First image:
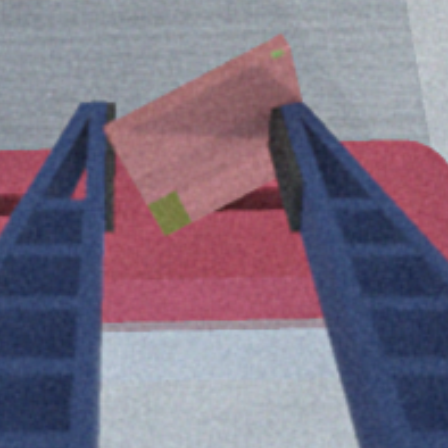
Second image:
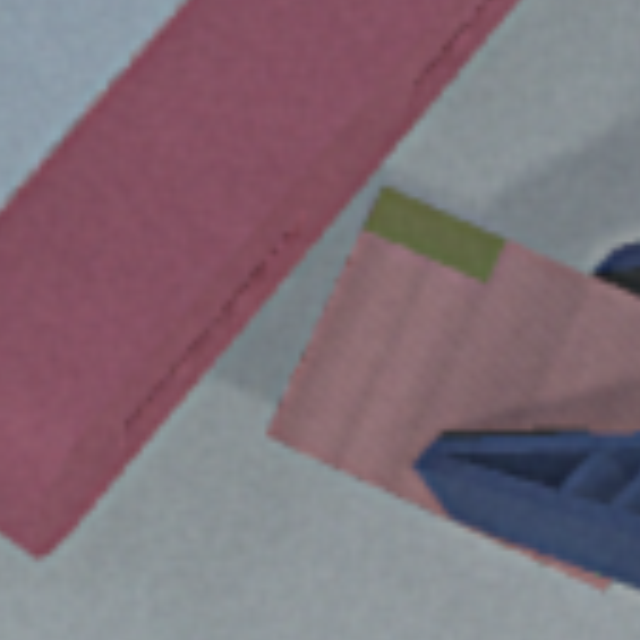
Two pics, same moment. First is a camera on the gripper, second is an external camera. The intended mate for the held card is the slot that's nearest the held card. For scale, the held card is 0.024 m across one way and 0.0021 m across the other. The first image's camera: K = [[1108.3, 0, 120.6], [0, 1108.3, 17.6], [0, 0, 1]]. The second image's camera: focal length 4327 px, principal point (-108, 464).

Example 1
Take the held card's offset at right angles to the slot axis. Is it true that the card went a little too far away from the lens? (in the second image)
Yes
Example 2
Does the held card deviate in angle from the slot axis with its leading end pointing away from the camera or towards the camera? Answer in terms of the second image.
Towards
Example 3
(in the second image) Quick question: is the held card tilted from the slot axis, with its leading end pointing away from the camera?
No
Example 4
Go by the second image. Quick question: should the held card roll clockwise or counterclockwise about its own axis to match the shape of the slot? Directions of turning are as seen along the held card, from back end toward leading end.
Clockwise
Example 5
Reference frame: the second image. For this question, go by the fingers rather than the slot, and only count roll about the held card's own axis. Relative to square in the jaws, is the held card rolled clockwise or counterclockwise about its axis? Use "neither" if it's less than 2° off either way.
Counterclockwise
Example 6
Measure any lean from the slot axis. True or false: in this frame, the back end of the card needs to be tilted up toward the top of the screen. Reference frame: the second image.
False
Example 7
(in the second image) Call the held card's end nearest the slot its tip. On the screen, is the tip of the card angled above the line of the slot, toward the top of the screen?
No
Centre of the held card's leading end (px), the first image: (237, 191)
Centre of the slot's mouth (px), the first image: (277, 196)
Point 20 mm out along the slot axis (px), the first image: (284, 131)
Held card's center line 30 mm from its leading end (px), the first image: (199, 93)
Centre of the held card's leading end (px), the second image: (324, 311)
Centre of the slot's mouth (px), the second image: (215, 328)
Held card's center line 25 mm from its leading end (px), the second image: (589, 430)
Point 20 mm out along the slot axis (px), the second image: (403, 456)
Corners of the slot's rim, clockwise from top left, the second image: (302, 217), (297, 237), (126, 440), (129, 421)
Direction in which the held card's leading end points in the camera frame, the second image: [-0.88, -0.42, 0.21]
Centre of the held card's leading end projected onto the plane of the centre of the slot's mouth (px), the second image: (259, 266)
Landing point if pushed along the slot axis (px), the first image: (236, 211)
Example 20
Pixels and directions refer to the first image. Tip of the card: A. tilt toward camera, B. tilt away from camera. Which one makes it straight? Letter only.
A
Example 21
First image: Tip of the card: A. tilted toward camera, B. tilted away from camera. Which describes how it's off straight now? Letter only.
B
